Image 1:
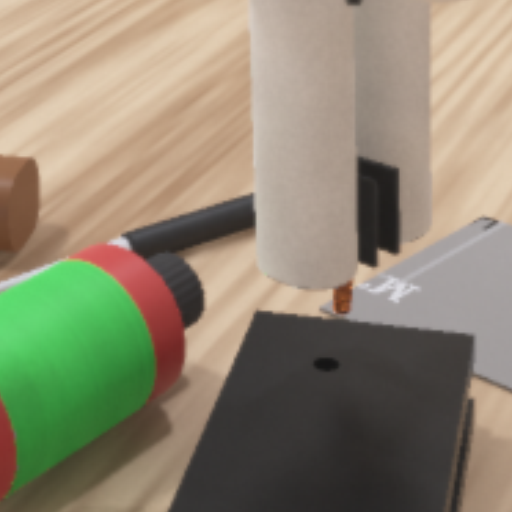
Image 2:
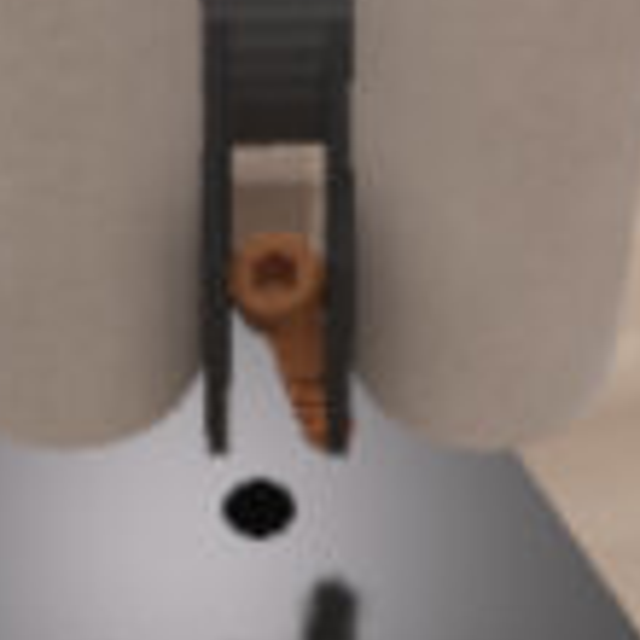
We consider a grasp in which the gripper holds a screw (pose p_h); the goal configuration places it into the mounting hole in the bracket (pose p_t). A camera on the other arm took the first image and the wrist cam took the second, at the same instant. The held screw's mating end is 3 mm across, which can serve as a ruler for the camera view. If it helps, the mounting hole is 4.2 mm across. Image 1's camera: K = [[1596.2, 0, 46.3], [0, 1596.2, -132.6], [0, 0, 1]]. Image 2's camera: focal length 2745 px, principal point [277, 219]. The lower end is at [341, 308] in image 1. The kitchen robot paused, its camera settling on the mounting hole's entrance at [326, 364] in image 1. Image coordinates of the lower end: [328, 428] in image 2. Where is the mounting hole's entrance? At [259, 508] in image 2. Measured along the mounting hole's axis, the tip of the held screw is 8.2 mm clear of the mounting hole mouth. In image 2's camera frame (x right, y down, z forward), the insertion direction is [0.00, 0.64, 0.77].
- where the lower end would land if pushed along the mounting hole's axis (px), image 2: [326, 514]
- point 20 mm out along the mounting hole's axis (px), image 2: [257, 285]
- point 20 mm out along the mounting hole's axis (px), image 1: [323, 248]

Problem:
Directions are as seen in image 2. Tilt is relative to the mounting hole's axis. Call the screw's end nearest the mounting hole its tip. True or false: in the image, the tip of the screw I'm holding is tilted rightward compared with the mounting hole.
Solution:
True

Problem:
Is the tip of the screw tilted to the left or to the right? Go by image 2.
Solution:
The tip is tilted to the right.

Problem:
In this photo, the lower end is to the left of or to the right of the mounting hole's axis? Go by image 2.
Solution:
right

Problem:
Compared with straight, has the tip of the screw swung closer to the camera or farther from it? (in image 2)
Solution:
farther

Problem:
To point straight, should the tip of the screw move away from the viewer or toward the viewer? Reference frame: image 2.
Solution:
toward
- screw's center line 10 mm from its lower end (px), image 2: [301, 350]
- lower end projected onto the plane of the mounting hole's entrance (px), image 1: [342, 355]
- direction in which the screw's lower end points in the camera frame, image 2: [0.16, 0.46, 0.88]

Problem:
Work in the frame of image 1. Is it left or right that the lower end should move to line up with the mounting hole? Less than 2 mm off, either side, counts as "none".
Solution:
left

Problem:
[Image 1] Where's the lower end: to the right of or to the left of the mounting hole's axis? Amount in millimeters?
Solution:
2.6 mm right
